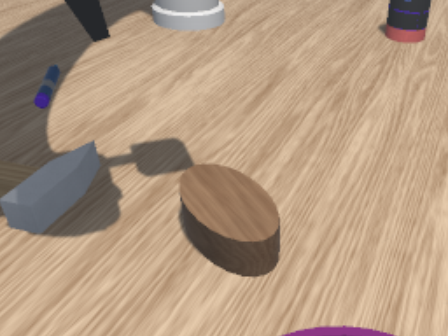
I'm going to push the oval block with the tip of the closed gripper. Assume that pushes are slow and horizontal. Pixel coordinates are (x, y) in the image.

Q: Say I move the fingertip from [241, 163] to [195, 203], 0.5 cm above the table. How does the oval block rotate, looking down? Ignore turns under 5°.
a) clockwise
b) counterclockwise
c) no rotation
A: b
